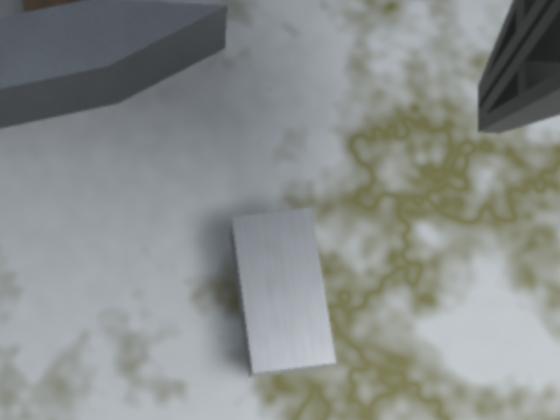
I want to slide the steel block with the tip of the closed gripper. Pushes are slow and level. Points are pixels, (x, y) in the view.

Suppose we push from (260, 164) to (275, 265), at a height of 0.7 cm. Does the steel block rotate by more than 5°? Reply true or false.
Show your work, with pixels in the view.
In the view, it goes mostly down.
The center of mass is at (279, 294).
The push's line passes through the center of mass.
Pushing down, through the center of mass, slides it with almost no turn.
Answer: false
